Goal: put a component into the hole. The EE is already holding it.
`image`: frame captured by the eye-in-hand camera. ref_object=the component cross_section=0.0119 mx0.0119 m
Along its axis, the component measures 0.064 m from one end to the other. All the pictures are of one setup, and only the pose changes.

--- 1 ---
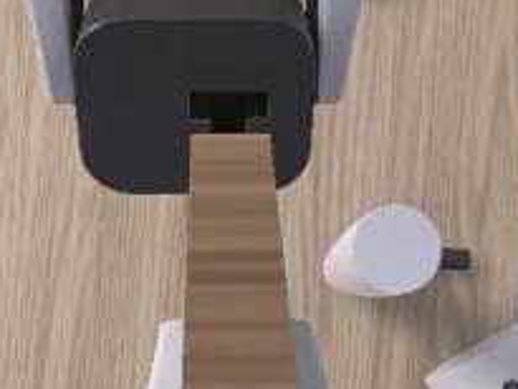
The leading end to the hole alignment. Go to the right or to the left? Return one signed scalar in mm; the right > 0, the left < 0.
0.0
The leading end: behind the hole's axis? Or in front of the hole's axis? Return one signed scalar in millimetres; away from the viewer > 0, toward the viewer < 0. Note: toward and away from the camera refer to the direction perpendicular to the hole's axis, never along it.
0.0
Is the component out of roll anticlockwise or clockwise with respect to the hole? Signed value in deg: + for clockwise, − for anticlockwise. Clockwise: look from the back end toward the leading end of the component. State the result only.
0
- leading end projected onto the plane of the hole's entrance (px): (228, 129)

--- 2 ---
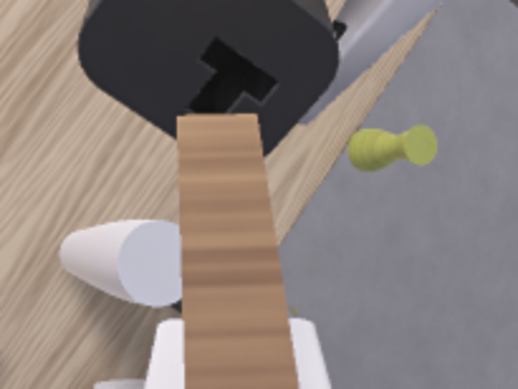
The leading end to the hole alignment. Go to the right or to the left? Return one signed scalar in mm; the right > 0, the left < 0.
1.4
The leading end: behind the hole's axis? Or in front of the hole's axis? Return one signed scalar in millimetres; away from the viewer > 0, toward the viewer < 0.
0.7
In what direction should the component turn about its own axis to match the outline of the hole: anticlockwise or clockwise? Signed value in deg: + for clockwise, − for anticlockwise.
37
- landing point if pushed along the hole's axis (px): (215, 94)
